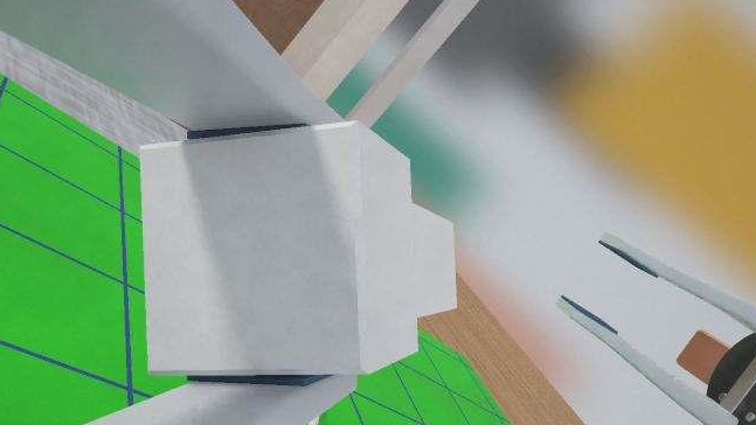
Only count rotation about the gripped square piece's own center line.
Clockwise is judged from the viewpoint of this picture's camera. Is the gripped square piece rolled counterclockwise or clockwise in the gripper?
counterclockwise

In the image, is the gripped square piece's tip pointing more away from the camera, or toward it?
away
